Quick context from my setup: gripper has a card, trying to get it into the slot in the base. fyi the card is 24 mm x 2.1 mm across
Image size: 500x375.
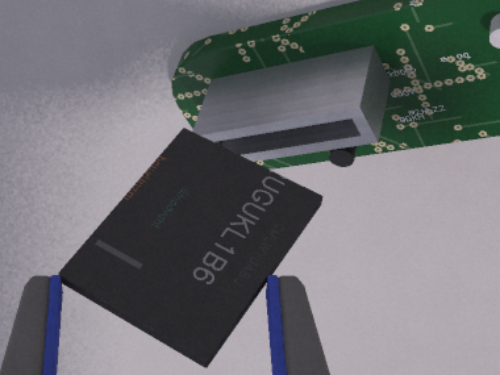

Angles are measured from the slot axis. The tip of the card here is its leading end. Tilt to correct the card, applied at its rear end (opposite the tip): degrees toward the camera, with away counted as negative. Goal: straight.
2.4°

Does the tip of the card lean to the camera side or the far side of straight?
It leans to the camera side, by 2.4°.

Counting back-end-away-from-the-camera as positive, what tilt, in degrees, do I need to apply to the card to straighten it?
-2.4 degrees

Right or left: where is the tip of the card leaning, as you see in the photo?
right

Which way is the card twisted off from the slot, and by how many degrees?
Clockwise, 30.1°

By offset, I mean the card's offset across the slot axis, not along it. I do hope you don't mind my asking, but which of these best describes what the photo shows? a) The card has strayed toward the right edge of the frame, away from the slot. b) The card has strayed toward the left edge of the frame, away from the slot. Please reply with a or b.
b

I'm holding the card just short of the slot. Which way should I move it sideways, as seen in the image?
Right.

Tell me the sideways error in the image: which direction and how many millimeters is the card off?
Left, 3.3 mm

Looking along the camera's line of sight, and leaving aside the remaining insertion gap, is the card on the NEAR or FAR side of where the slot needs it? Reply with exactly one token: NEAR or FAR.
NEAR

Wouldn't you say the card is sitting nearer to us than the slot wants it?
Yes

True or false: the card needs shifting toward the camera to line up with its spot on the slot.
False
